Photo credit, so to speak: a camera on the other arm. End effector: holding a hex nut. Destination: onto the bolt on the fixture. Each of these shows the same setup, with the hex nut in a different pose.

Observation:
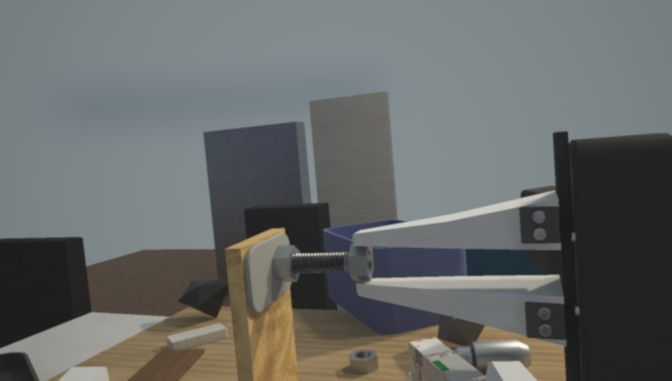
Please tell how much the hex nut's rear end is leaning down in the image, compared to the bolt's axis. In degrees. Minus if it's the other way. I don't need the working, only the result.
0
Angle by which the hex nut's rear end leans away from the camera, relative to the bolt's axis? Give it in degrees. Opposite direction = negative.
0
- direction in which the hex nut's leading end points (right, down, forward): [-0.96, 0.06, 0.26]

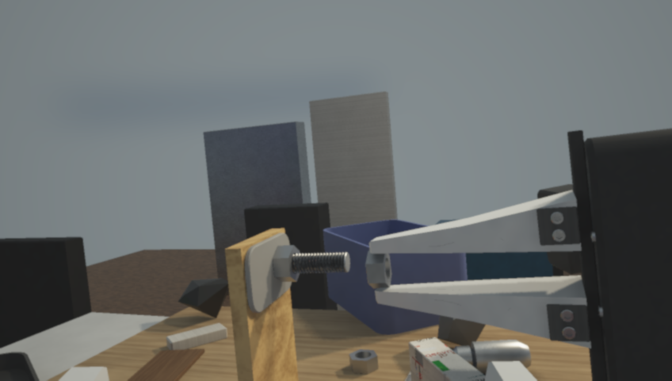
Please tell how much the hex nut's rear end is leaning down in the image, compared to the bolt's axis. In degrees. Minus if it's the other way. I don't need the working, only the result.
-2
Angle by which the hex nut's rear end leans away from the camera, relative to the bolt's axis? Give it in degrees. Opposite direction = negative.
-2
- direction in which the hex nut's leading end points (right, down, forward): [-0.95, 0.10, 0.29]
